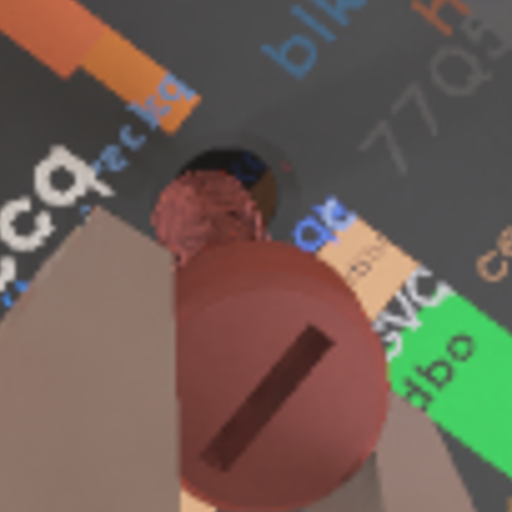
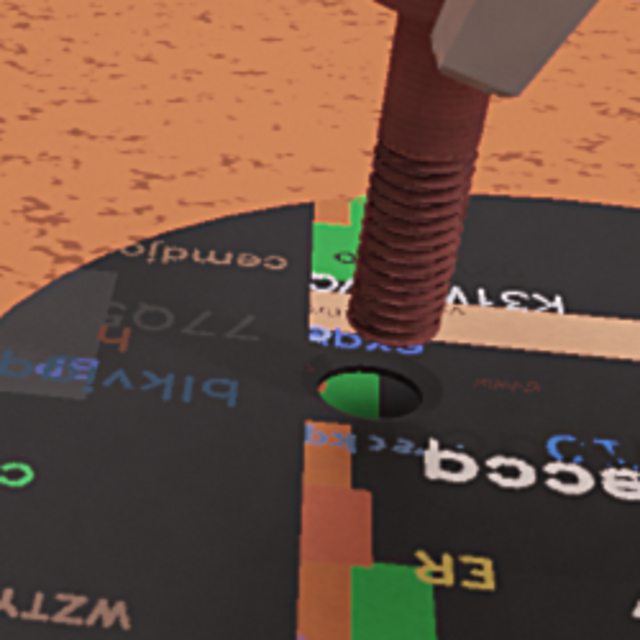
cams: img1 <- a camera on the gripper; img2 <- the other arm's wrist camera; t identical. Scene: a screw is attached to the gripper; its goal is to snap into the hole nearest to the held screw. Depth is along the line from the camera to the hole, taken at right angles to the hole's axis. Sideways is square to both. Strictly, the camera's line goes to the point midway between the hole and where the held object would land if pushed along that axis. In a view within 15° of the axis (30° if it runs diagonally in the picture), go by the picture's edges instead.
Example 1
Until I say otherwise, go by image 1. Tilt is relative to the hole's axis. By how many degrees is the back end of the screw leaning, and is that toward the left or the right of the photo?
3°, toward the left.
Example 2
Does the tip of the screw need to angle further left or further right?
Further left
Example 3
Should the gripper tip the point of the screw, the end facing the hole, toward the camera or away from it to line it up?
Toward the camera
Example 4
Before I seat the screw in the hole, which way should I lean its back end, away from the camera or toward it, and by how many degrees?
Away from the camera, by 5 degrees.
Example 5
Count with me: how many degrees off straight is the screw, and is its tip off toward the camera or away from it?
5 degrees, away from the camera.
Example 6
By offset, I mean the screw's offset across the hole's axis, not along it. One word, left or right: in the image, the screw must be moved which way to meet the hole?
right
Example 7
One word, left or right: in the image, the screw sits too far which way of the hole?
left
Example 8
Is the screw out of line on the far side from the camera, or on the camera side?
On the camera side, 3 mm.
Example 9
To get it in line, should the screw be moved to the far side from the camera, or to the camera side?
To the far side from the camera, 3 mm.
